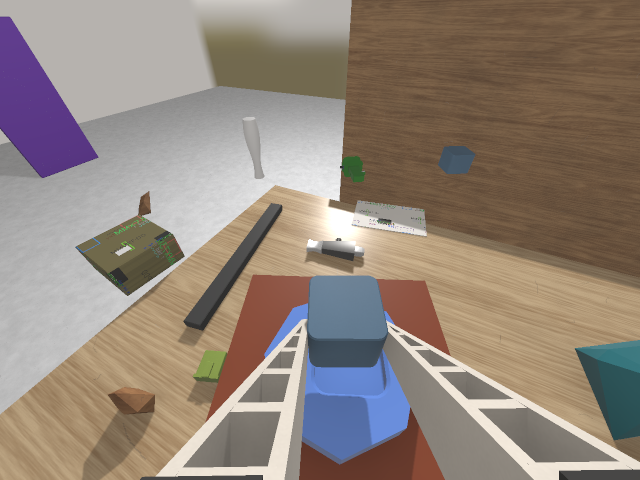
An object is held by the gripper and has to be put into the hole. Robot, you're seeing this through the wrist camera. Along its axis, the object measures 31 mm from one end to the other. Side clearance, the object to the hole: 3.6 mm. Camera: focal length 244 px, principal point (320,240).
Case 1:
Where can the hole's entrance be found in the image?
(349,354)

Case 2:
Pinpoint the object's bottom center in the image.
(341,334)

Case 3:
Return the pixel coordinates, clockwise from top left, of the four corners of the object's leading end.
(312,307), (368,307), (377,366), (309,366)

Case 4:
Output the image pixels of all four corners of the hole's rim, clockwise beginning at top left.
(317,321), (379,324), (389,395), (313,391)

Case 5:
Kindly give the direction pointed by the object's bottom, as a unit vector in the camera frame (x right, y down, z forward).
[0.00, 0.74, 0.67]

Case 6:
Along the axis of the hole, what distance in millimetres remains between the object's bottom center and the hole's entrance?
26.1 mm

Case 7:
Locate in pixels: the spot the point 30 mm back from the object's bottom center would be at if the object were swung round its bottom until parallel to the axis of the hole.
(345,304)

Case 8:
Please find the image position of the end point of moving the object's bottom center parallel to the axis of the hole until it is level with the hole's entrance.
(339,353)

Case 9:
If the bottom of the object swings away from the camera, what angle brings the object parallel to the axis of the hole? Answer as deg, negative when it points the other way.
0

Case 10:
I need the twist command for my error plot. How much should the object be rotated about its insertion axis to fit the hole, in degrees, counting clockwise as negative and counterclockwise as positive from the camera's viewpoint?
-2°

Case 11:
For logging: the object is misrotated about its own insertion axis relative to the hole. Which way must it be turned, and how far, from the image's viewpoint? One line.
clockwise 2 degrees

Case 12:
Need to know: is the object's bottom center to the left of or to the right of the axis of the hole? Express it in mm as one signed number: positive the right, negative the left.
-6.4

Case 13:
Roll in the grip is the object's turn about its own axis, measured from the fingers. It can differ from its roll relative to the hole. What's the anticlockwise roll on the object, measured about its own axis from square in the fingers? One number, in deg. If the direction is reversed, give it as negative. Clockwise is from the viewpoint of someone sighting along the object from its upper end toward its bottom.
-1

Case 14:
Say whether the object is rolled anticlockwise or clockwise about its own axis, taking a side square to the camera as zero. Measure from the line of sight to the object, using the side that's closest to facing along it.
anticlockwise
